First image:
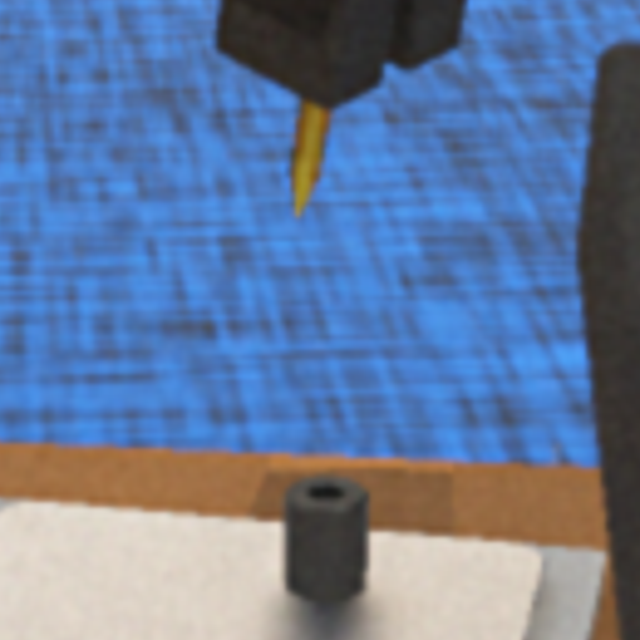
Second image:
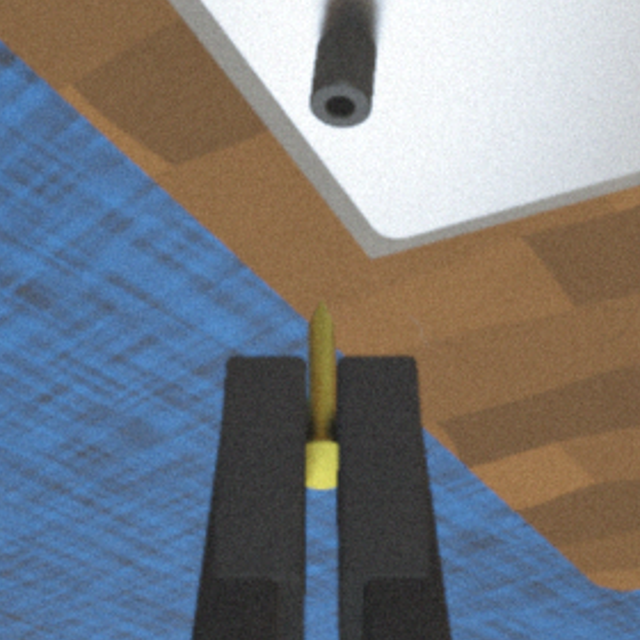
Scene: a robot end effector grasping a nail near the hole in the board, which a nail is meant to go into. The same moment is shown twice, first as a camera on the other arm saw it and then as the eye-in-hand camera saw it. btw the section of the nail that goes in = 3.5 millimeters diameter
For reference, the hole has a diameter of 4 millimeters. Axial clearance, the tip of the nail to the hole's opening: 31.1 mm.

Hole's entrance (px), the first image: (326, 491)
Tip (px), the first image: (298, 214)
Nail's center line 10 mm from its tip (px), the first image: (311, 134)
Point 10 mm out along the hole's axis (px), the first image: (326, 407)
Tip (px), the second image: (321, 301)
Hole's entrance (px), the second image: (340, 107)
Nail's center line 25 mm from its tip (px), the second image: (321, 435)
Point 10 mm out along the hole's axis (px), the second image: (334, 160)
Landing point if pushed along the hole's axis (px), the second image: (340, 128)
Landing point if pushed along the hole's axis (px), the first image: (297, 481)
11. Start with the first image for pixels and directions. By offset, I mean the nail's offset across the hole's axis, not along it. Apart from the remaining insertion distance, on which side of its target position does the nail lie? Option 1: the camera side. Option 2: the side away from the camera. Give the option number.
2
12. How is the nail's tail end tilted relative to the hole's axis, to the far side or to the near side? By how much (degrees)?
Near side, 13 degrees
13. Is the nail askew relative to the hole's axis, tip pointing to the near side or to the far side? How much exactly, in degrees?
Far side, 13 degrees
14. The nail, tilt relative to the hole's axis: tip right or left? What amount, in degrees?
Left, 8 degrees
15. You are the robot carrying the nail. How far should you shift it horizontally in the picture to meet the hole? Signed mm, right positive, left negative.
+3 mm
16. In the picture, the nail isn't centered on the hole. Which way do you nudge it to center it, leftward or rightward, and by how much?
Rightward, 3 mm
